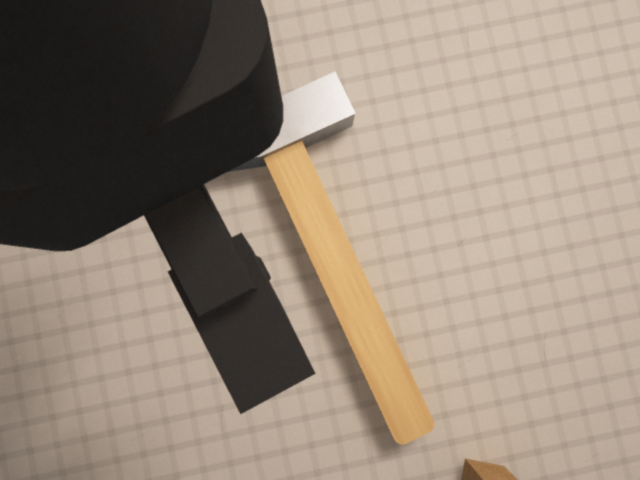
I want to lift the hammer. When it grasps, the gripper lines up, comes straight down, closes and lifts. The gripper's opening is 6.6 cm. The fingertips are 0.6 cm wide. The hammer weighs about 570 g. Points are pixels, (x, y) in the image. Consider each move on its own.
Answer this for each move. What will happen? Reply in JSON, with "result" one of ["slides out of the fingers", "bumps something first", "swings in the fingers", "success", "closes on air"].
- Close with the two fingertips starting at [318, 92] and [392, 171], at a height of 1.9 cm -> {"result": "bumps something first"}
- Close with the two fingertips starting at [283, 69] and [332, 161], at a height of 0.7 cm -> {"result": "success"}
